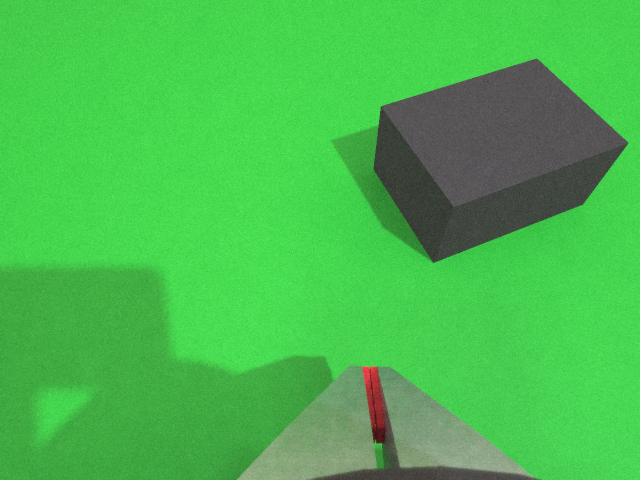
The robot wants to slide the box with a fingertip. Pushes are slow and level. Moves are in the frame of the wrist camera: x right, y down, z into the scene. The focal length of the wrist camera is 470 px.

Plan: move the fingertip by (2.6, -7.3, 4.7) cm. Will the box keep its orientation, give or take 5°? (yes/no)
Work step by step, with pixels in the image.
The push goes from (369, 373) to (427, 141).
In the image, it goes mostly up.
The center of mass is at (486, 157). Projected to the push's height, it's at (496, 134).
The push's line passes left of the center of mass.
Pushing up, left of the center of mass, turns it clockwise.
Answer: no

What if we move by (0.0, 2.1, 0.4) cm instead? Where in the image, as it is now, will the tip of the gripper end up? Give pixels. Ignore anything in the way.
(367, 442)
